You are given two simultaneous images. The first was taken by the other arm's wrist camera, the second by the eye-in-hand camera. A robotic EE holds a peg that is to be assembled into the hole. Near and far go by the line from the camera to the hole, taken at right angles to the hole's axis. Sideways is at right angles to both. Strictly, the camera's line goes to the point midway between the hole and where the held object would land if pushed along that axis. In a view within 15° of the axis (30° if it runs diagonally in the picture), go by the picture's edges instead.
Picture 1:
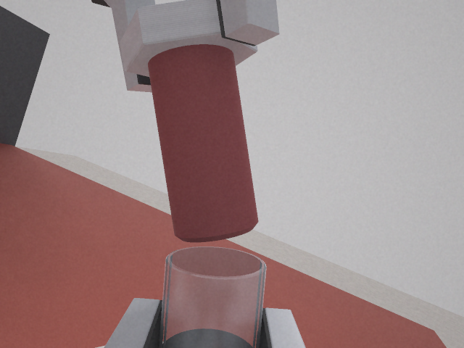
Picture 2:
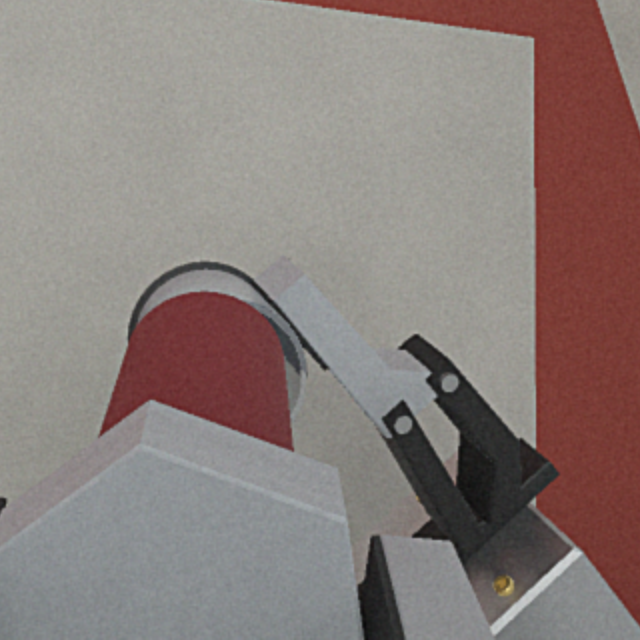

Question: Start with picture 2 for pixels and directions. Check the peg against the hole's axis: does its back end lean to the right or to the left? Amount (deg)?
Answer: Left, 13°
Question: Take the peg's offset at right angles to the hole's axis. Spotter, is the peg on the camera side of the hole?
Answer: Yes
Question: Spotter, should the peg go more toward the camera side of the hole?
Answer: No
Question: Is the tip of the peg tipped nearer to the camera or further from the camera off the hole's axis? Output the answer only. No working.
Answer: Nearer
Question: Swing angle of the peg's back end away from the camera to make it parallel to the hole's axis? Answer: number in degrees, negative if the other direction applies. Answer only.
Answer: -2
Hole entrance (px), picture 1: (216, 259)
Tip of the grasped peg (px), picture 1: (217, 232)
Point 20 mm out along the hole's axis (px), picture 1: (221, 201)
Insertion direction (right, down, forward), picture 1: [-0.08, 1.00, 0.04]
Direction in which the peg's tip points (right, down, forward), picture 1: [0.15, 0.99, 0.03]
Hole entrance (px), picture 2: (227, 381)
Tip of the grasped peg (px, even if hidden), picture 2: (205, 362)
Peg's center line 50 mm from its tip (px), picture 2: (189, 515)
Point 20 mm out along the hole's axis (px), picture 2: (246, 415)
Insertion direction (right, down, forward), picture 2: [-0.17, -0.07, 0.98]
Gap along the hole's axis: 7.6 mm
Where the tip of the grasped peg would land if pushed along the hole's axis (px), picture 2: (199, 351)
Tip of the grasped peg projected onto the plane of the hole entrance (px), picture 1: (215, 252)
